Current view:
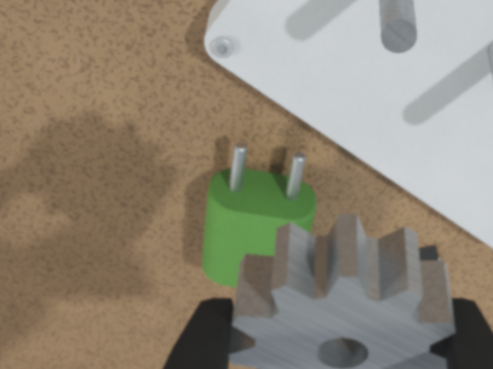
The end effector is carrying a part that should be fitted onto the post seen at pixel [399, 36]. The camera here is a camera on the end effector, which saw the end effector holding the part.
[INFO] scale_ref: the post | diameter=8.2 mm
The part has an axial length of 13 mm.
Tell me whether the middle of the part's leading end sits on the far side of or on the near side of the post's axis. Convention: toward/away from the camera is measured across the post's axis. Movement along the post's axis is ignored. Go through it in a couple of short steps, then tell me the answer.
Leading end at (342,292), post at (399,36)
Gap along the axis ≈ 65.4 mm
Pushed straight on, it lands at (343,79)
Its miss has a component of 39.4 px to the far side
Scale that way ≈ 4.0 px/mm
Offset = 39.4 / 4.0 = 9.8 mm
=> Far side
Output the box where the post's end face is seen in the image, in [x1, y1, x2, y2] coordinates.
[380, 19, 417, 53]
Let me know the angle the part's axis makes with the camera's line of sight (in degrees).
49 degrees
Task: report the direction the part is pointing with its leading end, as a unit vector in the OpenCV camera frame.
[0.00, -0.79, 0.61]
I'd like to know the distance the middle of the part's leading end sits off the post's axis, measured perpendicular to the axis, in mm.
16.3 mm
